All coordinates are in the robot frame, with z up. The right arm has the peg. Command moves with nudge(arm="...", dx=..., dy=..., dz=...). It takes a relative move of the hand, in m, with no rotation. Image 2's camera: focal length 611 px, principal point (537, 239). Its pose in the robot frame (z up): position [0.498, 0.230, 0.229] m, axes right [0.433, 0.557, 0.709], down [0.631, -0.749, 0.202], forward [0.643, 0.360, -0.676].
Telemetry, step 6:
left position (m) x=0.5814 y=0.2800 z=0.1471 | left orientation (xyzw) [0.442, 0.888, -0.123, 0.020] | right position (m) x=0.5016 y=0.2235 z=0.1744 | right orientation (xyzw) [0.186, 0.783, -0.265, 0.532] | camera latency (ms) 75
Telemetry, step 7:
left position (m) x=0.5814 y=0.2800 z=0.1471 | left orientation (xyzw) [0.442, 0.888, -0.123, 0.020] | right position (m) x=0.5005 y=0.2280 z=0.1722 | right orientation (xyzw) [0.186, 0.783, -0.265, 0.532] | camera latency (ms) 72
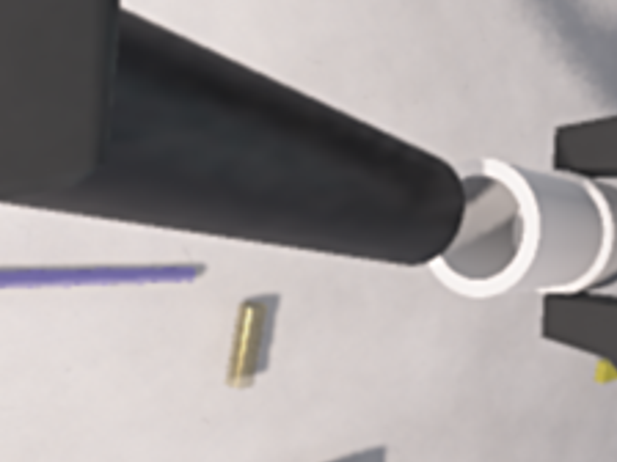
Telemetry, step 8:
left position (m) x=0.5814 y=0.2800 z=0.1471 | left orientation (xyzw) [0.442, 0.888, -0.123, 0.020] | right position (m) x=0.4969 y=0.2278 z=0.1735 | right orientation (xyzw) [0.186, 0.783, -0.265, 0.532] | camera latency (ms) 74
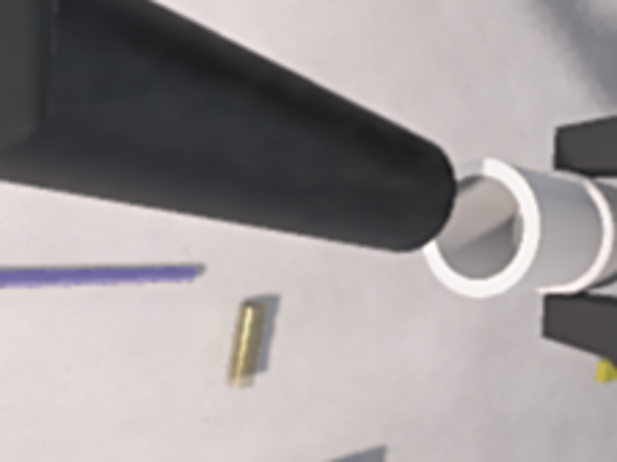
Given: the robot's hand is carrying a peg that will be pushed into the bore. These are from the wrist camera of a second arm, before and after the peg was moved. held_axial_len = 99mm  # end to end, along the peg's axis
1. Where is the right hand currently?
x=0.4969 y=0.2278 z=0.1735
